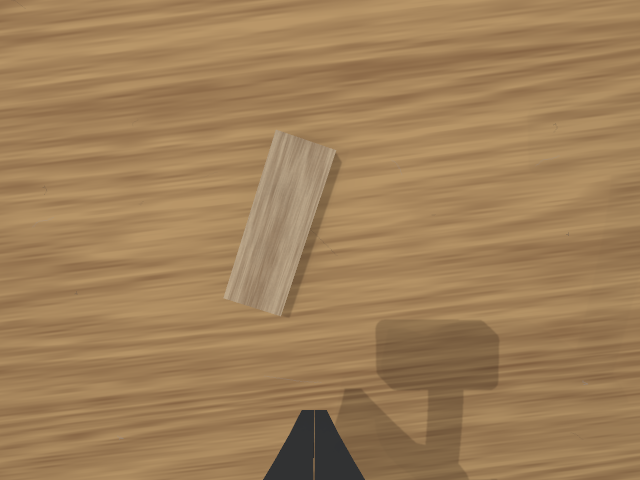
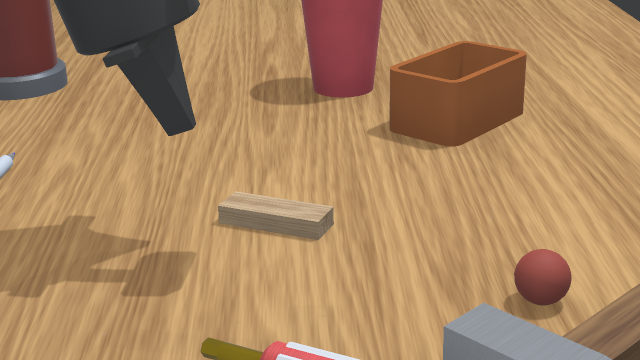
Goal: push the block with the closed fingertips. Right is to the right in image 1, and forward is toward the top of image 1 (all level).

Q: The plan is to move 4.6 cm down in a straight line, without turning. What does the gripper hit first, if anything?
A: Nothing
